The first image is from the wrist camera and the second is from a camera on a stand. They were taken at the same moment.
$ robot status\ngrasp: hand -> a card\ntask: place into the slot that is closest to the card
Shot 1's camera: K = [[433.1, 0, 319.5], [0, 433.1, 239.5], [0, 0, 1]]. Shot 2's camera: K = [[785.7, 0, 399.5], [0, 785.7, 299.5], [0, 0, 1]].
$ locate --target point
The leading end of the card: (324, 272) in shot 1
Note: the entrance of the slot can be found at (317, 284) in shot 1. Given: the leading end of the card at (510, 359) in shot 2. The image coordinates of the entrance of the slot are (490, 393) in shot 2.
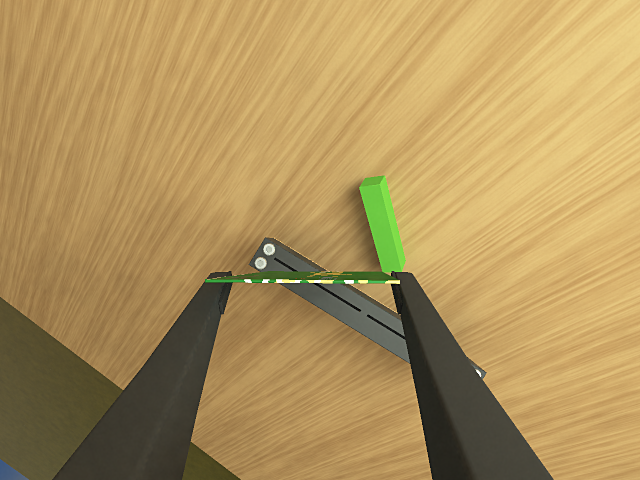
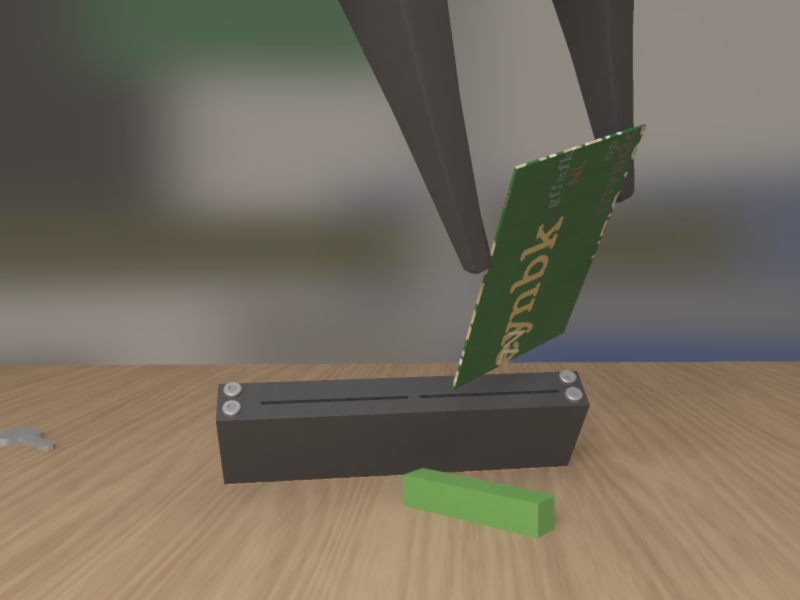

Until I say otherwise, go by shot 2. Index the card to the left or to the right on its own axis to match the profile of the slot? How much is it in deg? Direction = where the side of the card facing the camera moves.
Left, 31 deg
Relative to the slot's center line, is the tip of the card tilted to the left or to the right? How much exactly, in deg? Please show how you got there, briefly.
Tip at (510, 359)
50 mm back along its center line: (549, 246)
If it were straight, that would be at (538, 247)
The difference has a component of 10.9 px to the right
At about 3.33 px/mm, that's 10.9 / 3.33 = 3.3 mm
Its rear end leans asin(3.3 / 50) = 4° that way, so its tip points to the left
Final answer: Left, 4 deg
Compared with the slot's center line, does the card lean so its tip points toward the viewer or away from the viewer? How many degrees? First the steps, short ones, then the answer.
Tip at (510, 359)
50 mm back along its center line: (549, 246)
If it were straight, that would be at (538, 247)
The difference has a component of 3.1 px away from the viewer
At about 1.98 px/mm, that's 3.1 / 1.98 = 1.6 mm
Its rear end leans asin(1.6 / 50) = 2° that way, so its tip points toward the viewer
Final answer: Toward, 2 deg
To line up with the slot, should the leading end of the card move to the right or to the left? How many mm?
Left, 4.3 mm
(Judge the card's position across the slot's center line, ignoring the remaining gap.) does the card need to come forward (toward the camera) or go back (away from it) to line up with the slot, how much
back, 8.4 mm
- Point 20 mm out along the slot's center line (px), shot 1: (316, 288)
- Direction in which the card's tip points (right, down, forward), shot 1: [0.09, 0.05, 1.00]
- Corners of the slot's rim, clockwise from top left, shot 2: (421, 395), (556, 389), (557, 392), (422, 398)
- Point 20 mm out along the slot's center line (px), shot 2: (498, 357)
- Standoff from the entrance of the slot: 29.1 mm
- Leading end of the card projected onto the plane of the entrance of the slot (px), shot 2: (497, 413)
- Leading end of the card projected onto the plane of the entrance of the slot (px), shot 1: (325, 268)
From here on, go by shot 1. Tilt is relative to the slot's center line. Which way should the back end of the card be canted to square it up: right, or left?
It should be canted right.
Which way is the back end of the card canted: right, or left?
It's canted left.
